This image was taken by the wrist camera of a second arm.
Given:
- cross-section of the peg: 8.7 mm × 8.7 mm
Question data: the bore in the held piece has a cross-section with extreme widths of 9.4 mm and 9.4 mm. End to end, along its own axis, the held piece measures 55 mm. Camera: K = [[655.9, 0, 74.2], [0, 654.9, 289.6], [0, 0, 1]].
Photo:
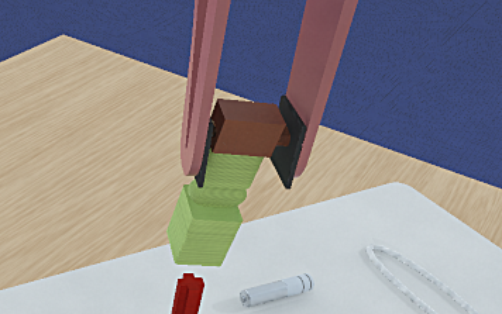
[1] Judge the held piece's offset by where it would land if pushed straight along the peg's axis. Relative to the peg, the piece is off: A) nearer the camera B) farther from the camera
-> B
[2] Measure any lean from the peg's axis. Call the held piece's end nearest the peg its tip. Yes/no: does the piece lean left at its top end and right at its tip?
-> no
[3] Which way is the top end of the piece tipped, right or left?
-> It's tipped right.
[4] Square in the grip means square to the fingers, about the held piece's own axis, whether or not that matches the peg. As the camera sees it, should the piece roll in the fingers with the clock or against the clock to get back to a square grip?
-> with the clock
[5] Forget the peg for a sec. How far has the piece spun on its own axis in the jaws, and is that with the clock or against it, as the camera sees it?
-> 5 degrees against the clock
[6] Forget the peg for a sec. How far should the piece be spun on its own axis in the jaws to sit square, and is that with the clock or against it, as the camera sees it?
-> 5 degrees with the clock
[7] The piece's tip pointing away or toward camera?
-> away
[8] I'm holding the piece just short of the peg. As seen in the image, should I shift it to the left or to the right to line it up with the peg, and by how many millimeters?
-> To the right, 1.7 mm
